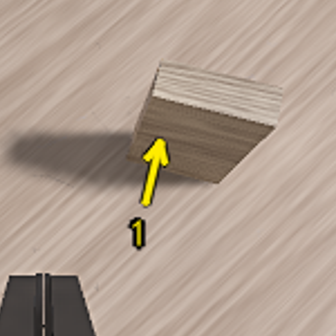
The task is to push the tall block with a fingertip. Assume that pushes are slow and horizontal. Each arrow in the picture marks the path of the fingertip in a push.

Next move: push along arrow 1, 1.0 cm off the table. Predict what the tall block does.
It slides, and turns clockwise by about 30° (seen from above).
